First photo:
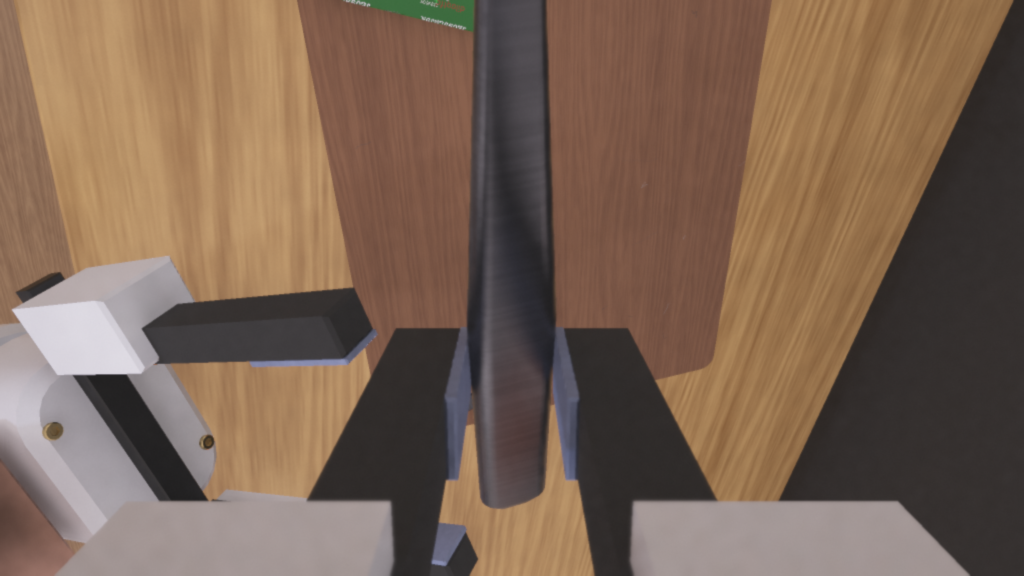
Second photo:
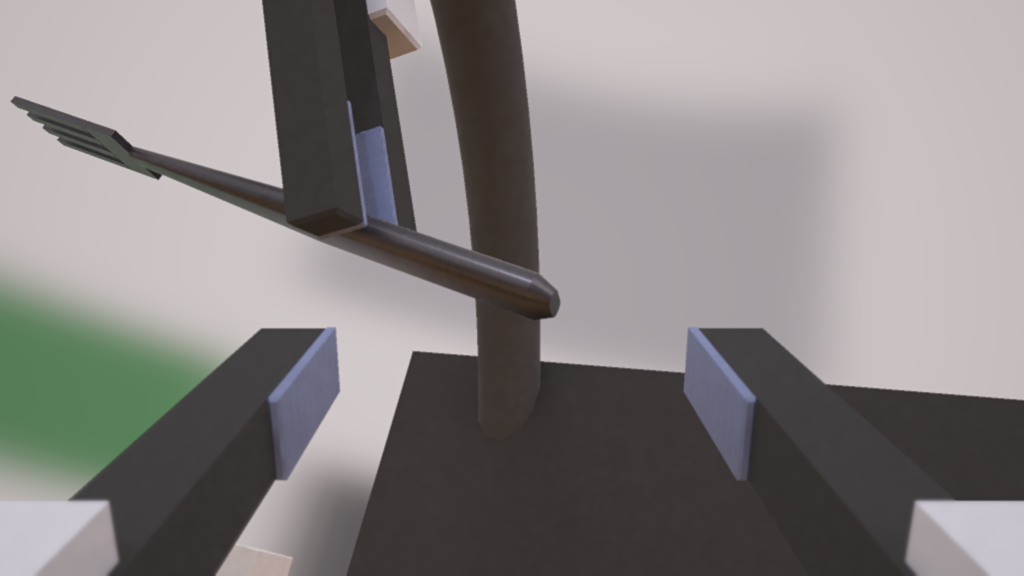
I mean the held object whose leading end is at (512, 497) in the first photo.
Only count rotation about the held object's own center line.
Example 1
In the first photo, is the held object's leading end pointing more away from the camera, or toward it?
Away
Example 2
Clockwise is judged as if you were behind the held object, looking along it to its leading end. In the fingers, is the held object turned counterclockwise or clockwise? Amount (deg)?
Counterclockwise, 17 deg
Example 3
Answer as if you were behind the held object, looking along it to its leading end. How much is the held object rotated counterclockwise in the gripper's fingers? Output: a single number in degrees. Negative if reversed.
17
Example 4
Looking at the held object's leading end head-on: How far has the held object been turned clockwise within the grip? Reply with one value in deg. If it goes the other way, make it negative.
17
